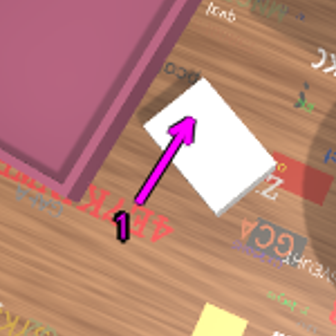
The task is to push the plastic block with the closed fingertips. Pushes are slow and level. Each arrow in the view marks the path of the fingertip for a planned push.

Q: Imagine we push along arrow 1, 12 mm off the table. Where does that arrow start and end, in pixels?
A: From (139, 201) to (189, 121)

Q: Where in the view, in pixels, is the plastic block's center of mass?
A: (211, 149)

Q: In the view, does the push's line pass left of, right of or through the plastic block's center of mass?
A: Left of it

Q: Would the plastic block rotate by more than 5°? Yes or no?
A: Yes
